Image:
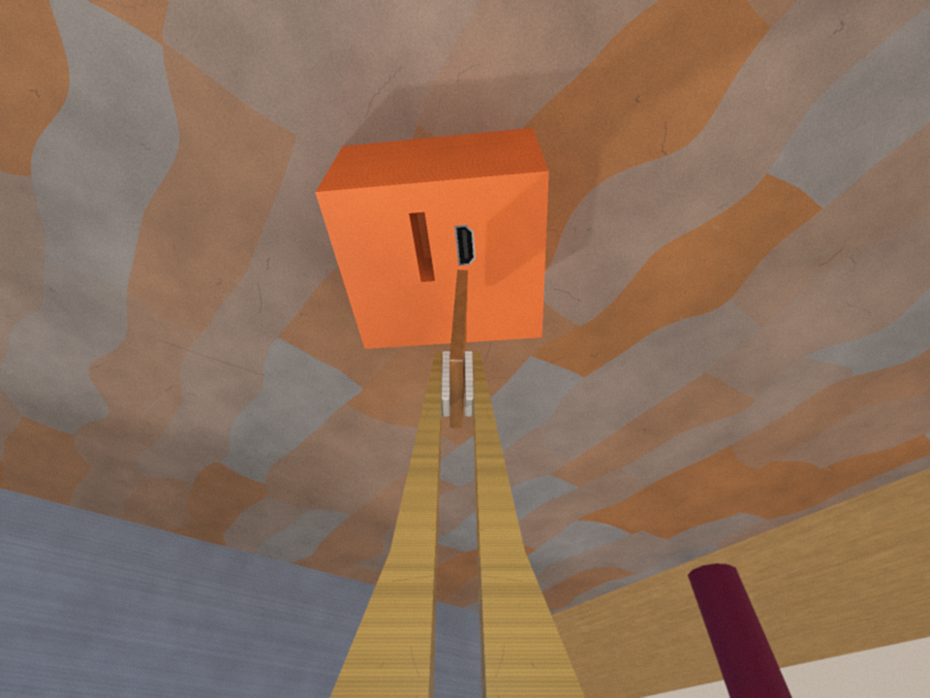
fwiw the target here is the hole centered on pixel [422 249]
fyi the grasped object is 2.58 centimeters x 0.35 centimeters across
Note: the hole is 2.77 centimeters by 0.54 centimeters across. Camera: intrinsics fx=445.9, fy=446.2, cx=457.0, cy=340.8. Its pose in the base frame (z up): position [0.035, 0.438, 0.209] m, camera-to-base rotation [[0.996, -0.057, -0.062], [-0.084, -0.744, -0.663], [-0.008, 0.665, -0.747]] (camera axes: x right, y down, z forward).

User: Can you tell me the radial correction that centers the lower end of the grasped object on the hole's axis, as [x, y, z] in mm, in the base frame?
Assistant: [-13.2, 11.6, 0.0]
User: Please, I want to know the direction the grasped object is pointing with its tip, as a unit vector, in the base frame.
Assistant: [0.03, -0.04, -1.00]
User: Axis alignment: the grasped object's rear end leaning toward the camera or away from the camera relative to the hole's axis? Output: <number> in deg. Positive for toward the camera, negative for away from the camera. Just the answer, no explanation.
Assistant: 2.2
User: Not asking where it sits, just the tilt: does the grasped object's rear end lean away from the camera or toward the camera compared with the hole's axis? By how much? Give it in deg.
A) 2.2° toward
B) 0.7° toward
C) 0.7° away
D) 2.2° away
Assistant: A
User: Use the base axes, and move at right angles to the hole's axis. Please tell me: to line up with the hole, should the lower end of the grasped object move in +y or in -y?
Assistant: +y
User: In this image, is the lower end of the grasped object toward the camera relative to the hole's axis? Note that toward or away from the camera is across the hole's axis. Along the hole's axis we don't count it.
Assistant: No
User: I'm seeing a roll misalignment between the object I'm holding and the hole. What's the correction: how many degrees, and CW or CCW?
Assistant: 5.4° CCW
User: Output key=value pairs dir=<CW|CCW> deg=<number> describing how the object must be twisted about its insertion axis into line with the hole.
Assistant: dir=CCW deg=5.4
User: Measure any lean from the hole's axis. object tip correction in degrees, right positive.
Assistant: -2.3
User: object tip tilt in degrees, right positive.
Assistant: 2.3
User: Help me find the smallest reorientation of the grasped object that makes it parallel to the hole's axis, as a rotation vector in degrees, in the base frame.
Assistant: [3, 2, 0]
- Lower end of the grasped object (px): [462, 302]
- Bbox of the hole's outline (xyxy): [408, 211, 435, 282]
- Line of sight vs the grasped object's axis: 34.4°
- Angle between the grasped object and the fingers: 3.9°
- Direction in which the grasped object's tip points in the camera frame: [0.04, -0.63, 0.77]
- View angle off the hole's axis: 30.4°
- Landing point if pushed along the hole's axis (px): [462, 274]
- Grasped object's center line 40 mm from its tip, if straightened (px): [462, 390]
